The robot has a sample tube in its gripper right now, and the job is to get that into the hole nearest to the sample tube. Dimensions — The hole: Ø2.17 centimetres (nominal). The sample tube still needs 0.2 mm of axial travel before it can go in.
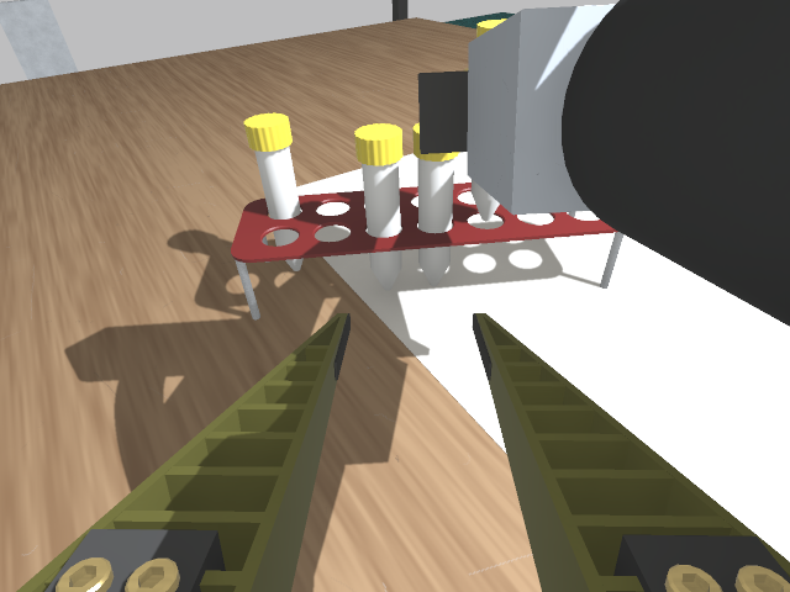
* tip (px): [485, 219]
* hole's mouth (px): [485, 219]
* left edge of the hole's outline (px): [467, 218]
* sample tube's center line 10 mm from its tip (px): [487, 204]
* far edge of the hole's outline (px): [486, 210]
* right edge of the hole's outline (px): [503, 220]
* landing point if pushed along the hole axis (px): [485, 219]
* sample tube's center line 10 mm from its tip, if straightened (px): [487, 204]
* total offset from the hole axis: 0.2 mm
